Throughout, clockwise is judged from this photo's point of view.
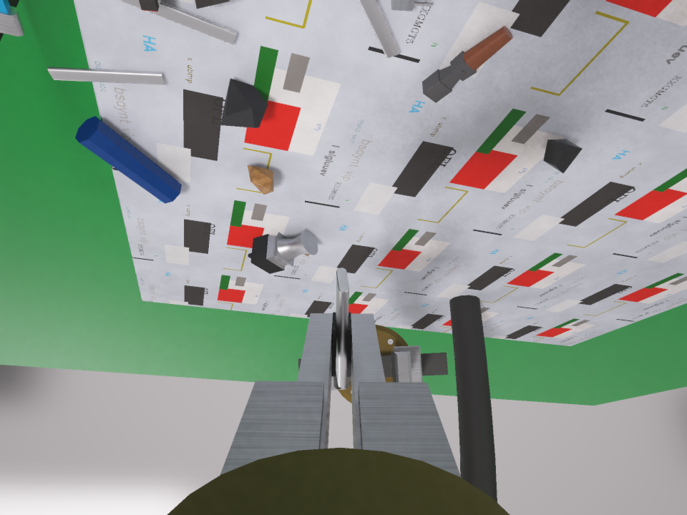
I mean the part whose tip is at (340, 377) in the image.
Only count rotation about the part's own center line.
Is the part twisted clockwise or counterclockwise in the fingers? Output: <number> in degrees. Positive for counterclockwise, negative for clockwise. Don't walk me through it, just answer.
7
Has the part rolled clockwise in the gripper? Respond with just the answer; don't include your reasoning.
no
